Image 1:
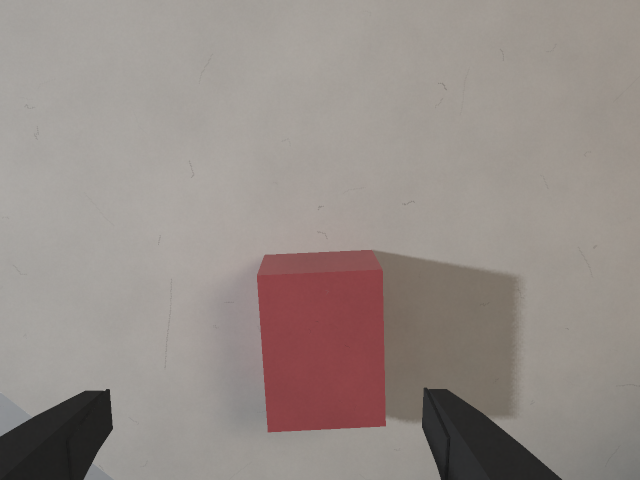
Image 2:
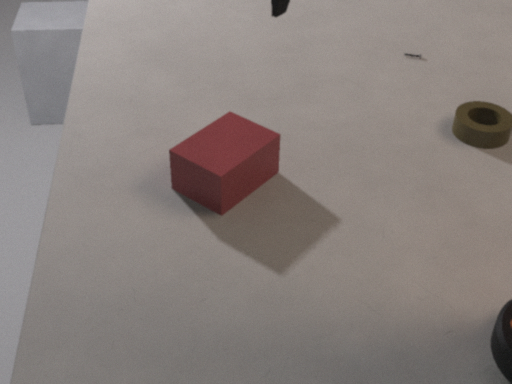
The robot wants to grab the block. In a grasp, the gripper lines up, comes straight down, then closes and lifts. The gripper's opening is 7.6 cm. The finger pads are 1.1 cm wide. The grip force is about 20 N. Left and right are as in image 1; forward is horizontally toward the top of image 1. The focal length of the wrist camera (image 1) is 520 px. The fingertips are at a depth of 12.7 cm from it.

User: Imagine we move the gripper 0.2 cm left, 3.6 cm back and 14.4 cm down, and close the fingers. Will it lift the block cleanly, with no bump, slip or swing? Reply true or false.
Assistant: false
